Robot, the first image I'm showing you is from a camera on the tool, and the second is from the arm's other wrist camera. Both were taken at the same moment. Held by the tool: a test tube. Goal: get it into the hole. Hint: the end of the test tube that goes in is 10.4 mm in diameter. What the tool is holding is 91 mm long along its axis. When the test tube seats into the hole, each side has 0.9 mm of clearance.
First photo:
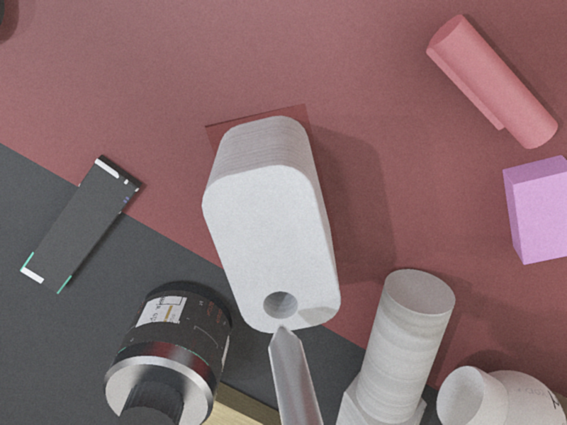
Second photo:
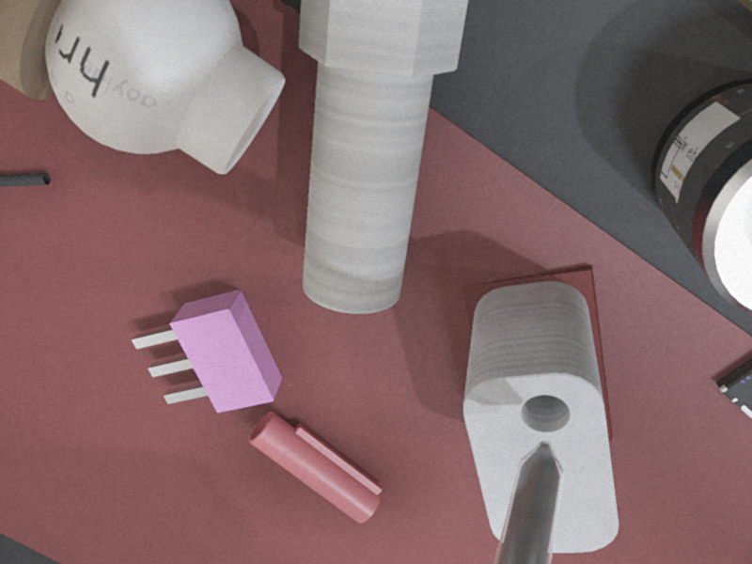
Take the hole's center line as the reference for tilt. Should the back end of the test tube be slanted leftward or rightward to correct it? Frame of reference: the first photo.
It should be slanted leftward.
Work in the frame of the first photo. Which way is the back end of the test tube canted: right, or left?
It's canted right.
